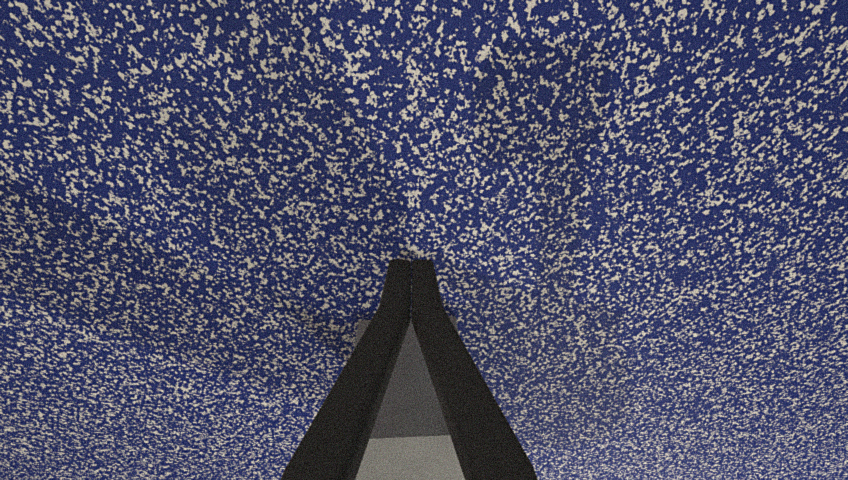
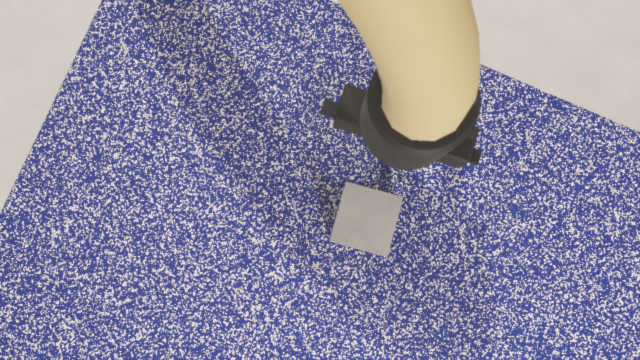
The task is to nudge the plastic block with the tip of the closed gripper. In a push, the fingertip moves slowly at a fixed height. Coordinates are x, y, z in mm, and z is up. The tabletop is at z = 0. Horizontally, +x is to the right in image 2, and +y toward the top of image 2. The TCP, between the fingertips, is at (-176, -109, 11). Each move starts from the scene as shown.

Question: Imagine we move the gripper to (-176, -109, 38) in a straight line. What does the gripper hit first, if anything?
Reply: Nothing

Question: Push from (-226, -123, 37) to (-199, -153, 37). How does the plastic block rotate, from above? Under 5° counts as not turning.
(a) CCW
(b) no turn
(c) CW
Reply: c

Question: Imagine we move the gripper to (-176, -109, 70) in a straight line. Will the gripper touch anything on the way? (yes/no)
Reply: no

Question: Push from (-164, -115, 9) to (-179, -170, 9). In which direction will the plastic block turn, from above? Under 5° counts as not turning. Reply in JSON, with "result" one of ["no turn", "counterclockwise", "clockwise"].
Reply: {"result": "clockwise"}

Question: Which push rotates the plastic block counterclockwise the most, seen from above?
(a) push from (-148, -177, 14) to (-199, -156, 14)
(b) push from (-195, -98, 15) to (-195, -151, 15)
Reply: (a)

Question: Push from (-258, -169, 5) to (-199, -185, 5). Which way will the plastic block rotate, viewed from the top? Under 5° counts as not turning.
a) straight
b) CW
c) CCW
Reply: c

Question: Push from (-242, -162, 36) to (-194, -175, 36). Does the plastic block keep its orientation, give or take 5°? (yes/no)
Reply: no

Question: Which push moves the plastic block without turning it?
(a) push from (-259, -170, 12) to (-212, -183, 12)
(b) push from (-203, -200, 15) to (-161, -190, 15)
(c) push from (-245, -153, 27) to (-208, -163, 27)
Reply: (c)

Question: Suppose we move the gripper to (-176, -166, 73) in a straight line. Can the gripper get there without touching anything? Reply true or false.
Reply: false
